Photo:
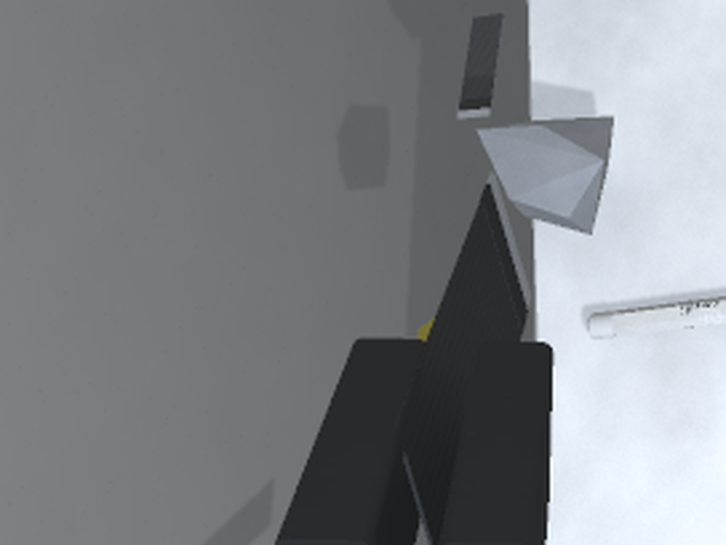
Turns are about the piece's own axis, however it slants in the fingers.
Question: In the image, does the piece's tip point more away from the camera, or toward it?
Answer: Away
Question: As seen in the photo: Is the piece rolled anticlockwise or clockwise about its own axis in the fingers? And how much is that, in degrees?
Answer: Anticlockwise, 19°
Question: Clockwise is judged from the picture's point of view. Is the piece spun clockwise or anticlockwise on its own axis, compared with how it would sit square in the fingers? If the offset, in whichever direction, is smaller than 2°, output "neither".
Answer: Anticlockwise
